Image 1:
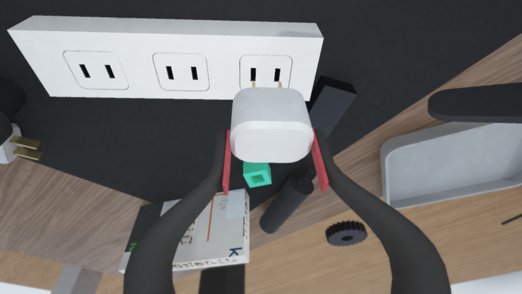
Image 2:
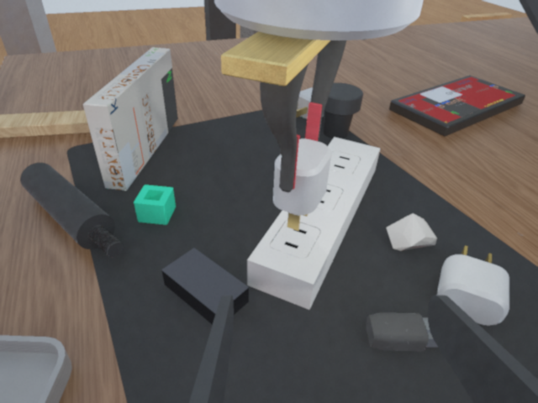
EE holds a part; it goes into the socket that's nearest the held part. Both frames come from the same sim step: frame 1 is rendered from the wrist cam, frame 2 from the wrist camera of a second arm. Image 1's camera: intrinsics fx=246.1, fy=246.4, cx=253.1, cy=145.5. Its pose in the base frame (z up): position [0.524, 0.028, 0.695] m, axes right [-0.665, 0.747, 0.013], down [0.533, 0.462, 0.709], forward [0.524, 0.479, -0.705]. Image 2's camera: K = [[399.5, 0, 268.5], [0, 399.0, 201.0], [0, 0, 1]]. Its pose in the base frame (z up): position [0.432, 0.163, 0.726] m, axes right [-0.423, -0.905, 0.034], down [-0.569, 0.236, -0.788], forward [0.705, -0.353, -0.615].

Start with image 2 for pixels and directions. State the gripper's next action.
It's lined up and straight, so push it straight in.

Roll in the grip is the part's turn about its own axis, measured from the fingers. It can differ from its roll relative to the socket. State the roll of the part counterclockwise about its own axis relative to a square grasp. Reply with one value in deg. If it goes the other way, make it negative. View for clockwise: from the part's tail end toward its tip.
-3
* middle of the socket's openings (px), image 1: (265, 74)
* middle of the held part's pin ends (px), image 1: (266, 86)
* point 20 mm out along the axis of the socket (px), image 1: (267, 96)
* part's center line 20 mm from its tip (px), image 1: (268, 111)
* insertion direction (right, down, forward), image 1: [-0.01, -0.71, 0.70]
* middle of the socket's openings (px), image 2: (295, 237)
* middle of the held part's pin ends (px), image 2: (297, 221)
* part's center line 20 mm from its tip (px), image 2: (300, 191)
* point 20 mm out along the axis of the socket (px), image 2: (298, 209)
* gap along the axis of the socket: 12 mm
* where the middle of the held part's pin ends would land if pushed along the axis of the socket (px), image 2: (295, 237)
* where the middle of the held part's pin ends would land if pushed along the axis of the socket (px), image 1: (265, 74)

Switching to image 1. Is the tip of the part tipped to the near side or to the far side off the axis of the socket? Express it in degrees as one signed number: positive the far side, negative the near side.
0

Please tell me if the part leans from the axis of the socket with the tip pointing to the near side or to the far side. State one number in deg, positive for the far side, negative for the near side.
0
